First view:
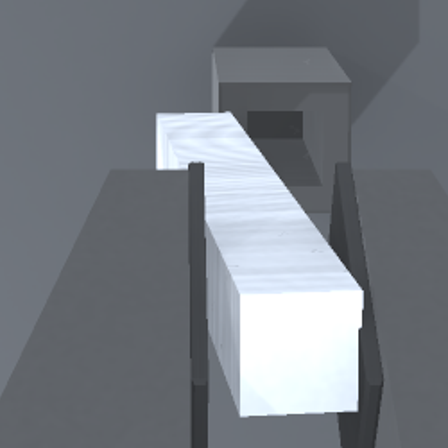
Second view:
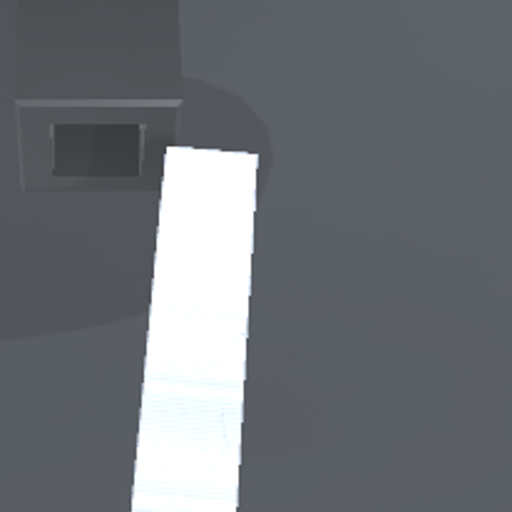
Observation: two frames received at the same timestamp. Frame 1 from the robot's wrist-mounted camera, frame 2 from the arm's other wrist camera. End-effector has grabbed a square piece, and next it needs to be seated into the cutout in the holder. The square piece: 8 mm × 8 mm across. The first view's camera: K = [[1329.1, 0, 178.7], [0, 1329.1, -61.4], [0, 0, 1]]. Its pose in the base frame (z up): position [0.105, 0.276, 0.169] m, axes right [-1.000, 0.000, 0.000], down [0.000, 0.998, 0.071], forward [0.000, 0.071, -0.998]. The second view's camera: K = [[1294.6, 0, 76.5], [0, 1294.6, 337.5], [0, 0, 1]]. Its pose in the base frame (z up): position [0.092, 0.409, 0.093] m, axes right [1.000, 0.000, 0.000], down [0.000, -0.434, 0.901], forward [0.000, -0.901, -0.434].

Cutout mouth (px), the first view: (285, 148)
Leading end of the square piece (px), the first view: (193, 149)
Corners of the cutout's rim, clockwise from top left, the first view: (247, 111), (323, 111), (322, 186), (246, 186)
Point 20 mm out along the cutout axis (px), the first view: (301, 197)
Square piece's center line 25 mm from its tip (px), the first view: (227, 213)
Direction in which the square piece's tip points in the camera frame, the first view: [-0.11, -0.07, 0.99]
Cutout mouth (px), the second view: (97, 151)
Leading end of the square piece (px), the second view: (207, 175)
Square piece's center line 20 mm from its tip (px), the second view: (192, 374)
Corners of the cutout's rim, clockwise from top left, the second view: (51, 124), (145, 124), (140, 176), (52, 176)
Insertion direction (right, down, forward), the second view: [0.00, -0.90, 0.43]
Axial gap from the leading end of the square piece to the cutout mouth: 2.3 mm
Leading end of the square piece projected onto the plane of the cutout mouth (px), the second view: (206, 153)
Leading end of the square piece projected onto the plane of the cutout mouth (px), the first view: (193, 145)
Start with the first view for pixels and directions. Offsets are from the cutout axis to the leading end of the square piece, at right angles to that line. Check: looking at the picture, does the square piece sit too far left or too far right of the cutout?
Too far left
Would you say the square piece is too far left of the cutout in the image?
Yes
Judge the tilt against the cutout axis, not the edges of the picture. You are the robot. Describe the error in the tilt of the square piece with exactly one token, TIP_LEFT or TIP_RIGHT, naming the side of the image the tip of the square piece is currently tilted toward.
TIP_LEFT
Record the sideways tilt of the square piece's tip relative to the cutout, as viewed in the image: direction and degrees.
Left, 6.3°
